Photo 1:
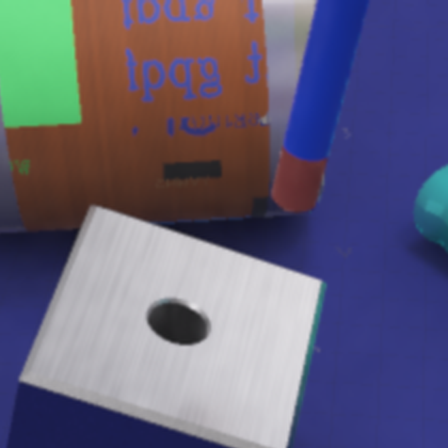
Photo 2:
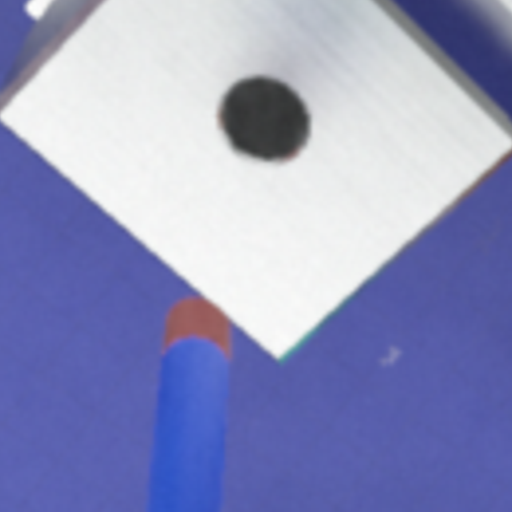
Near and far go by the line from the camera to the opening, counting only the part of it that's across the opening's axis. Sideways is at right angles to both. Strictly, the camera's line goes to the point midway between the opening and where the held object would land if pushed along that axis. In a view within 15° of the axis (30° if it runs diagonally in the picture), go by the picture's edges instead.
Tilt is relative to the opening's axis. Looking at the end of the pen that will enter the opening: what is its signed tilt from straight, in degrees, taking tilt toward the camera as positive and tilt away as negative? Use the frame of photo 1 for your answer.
4°
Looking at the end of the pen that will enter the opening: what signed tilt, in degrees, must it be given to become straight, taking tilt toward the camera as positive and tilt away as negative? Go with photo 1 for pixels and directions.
-4°
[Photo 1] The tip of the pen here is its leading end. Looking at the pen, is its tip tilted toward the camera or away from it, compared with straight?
toward
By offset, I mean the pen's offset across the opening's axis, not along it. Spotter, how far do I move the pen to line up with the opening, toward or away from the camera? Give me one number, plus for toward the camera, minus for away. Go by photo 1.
+5.3 mm
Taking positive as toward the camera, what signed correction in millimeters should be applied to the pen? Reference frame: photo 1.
+5.3 mm
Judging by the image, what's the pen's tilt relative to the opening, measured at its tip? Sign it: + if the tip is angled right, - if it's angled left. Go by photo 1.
5°
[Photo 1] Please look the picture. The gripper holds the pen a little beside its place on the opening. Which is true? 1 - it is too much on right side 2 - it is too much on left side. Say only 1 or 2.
1
